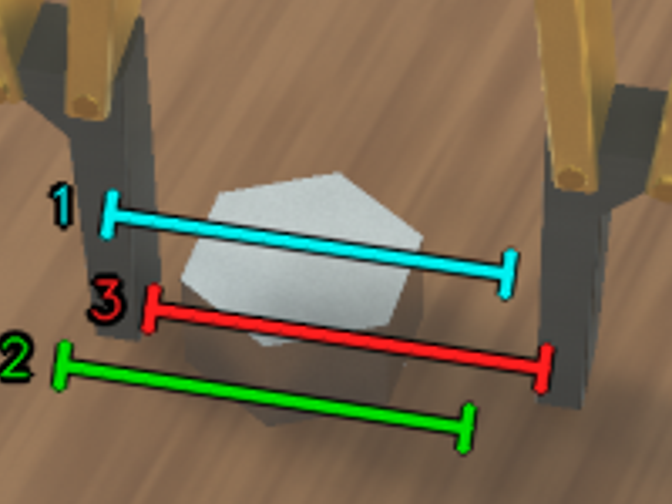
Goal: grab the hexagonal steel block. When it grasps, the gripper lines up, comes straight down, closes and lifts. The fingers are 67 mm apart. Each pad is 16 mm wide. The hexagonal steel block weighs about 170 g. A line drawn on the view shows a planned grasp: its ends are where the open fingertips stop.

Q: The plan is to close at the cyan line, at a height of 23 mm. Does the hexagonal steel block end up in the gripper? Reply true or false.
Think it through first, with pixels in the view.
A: Open fingertips: (109, 214) and (508, 274)
Way in: clear.
Between the pads: nothing. They close 3 mm short of it.
Answer: false
